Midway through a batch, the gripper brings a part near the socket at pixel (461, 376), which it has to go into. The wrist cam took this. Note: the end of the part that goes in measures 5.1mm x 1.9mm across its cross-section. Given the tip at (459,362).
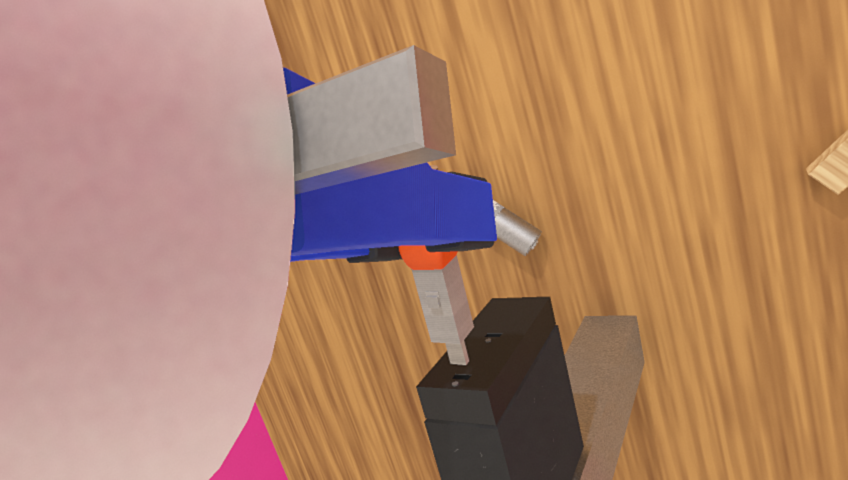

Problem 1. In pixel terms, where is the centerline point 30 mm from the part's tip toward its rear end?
(435,267)
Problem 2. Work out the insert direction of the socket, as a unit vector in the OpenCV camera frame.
[0.25, 0.93, 0.25]
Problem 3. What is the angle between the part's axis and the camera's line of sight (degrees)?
58 deg
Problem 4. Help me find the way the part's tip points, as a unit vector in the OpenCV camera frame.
[0.24, 0.92, 0.32]
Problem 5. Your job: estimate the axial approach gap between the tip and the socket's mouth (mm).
11 mm
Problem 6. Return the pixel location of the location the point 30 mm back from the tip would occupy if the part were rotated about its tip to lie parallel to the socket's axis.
(433,265)
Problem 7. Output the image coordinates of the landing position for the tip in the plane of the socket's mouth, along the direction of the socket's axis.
(468,396)
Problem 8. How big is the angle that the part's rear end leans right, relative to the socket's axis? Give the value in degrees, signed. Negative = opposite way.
1
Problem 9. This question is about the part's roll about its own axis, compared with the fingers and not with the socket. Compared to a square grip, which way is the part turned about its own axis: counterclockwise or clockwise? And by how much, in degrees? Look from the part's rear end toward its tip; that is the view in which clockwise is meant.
0 deg
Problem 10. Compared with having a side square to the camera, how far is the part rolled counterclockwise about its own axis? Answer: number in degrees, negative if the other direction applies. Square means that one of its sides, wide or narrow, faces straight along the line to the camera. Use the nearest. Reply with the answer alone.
-33
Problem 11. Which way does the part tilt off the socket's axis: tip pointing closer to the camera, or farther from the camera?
Farther
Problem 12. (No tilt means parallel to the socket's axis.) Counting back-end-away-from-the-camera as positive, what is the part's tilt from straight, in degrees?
-4 degrees
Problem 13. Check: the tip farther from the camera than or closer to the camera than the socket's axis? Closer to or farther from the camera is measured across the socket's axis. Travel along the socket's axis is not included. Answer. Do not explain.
Closer
